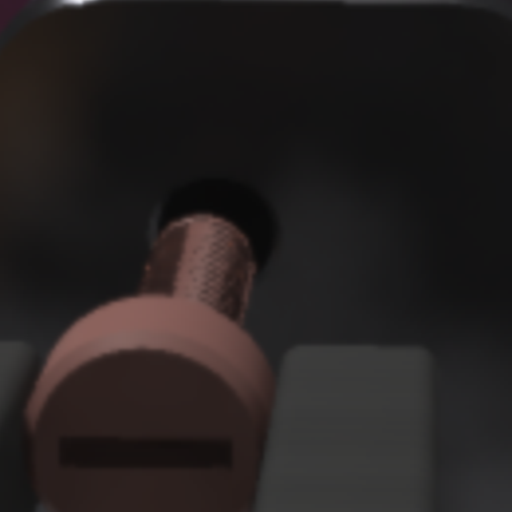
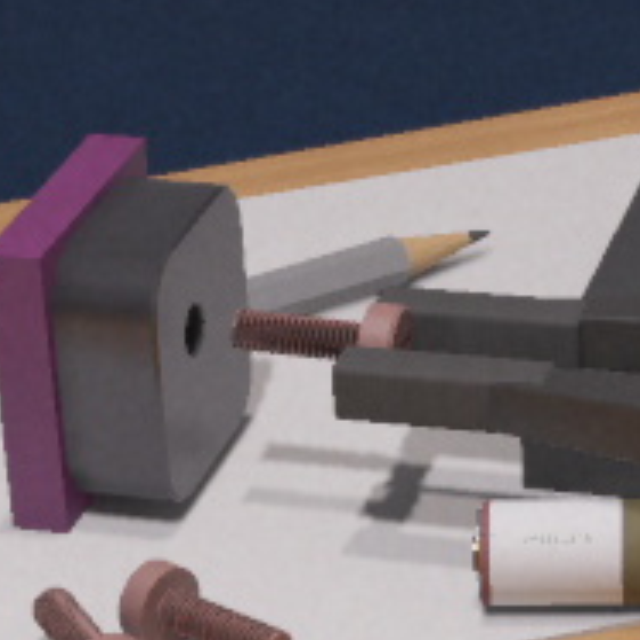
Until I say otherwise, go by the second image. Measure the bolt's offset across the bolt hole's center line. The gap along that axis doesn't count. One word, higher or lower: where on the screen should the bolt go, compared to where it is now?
lower
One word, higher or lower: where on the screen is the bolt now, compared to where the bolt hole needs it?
higher
